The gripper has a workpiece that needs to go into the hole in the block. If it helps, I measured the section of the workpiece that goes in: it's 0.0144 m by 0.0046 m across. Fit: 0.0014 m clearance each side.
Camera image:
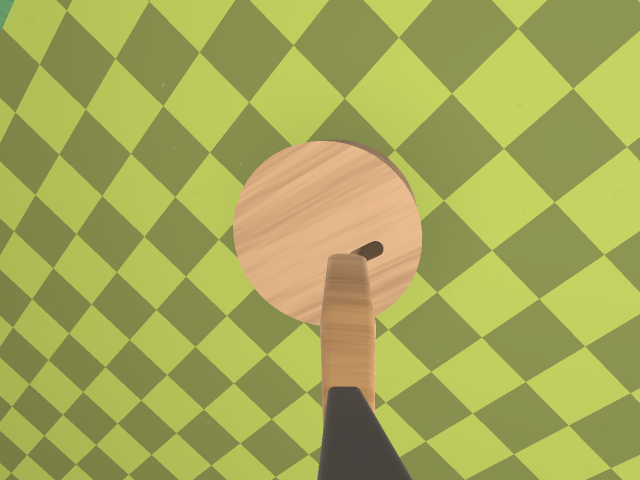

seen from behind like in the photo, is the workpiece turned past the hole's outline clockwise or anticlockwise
clockwise

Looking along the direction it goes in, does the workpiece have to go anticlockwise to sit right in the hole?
Yes

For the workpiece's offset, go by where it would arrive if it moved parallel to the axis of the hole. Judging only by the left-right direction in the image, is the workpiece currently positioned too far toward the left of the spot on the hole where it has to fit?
Yes

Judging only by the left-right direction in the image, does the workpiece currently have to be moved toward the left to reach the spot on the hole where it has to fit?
No

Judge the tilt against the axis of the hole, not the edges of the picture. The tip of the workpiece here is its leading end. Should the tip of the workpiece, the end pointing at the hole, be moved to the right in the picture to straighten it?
Yes

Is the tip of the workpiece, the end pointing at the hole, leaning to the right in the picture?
No

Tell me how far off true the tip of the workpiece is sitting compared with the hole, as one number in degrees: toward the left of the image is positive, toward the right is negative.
8°

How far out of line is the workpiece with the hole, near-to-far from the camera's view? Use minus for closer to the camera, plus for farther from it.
-6 mm
